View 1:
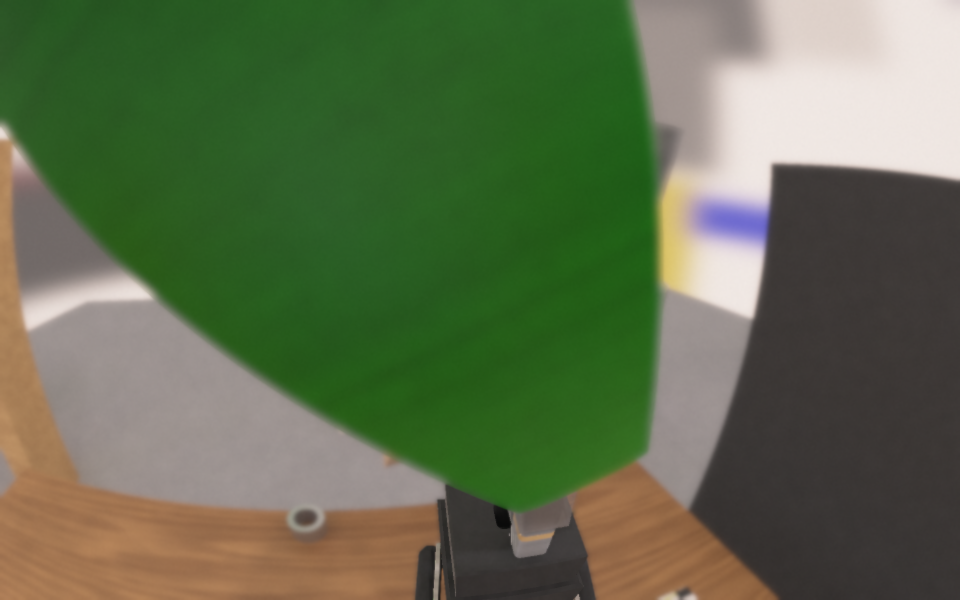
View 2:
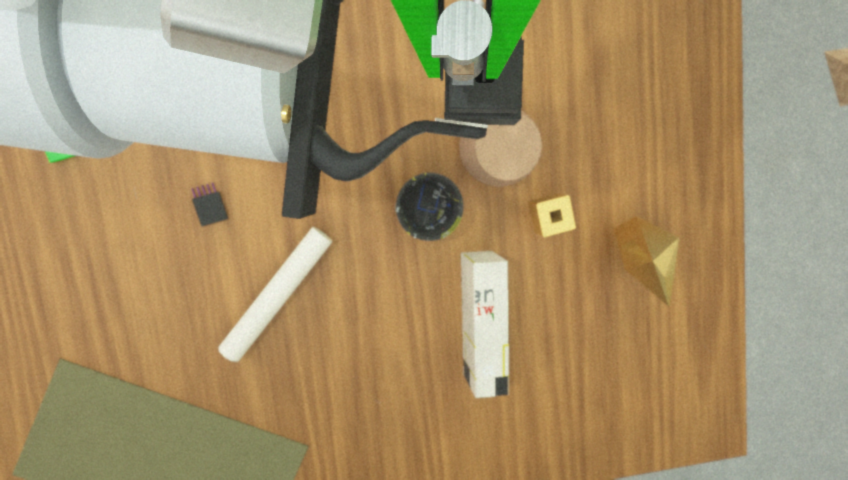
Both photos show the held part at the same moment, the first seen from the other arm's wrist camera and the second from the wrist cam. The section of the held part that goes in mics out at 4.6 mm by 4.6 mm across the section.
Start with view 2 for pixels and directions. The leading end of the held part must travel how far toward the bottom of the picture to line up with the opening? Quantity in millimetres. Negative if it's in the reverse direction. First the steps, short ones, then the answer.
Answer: Tip at (463, 76), opening at (485, 72)
Gap along the axis ≈ 0.2 mm
Pushed straight in, it lands at (463, 76)
Its miss has a component of 3.8 px toward the bottom of the picture
Scale that way ≈ 3.93 px/mm
Offset = 3.8 / 3.93 = 1.0 mm
So: -1.0
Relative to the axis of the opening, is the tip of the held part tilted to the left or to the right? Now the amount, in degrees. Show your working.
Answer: Tip at (463, 76)
50 mm back along its center line: (464, 31)
If it were straight, that would be at (462, 31)
The difference has a component of 1.8 px to the right
At about 5.67 px/mm, that's 1.8 / 5.67 = 0.3 mm
Its back end leans asin(0.3 / 50) = 0° that way
So: 0°
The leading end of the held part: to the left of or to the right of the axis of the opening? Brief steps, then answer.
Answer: Tip at (463, 76), opening at (485, 72)
Gap along the axis ≈ 0.2 mm
Pushed straight in, it lands at (463, 76)
Its miss has a component of 22.0 px to the left
Scale that way ≈ 3.85 px/mm
Offset = 22.0 / 3.85 = 5.7 mm
So: left
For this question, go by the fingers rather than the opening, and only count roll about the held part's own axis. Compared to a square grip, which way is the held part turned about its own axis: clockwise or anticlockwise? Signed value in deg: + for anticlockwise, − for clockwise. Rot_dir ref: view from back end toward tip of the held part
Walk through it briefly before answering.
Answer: Across its tip, its midline runs from (455, 76) to (470, 76)
Square in the fingers, that would run from (455, 76) to (470, 76)
So it's rolled about 0°
So: 0
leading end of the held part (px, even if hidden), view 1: (527, 544)
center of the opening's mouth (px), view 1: (511, 513)
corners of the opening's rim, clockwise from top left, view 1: (491, 501), (524, 497), (532, 525), (497, 529)
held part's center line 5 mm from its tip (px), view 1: (532, 527)
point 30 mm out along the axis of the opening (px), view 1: (541, 346)
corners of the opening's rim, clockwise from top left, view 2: (475, 62), (495, 62), (494, 83), (474, 82)
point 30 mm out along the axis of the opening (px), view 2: (490, 49)
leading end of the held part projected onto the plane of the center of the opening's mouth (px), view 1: (527, 544)
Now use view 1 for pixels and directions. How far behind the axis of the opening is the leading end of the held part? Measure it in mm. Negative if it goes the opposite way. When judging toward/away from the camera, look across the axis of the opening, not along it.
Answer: -4.8
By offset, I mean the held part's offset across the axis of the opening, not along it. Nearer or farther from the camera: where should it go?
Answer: farther
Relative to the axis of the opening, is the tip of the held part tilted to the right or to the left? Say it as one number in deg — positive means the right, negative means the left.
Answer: 0
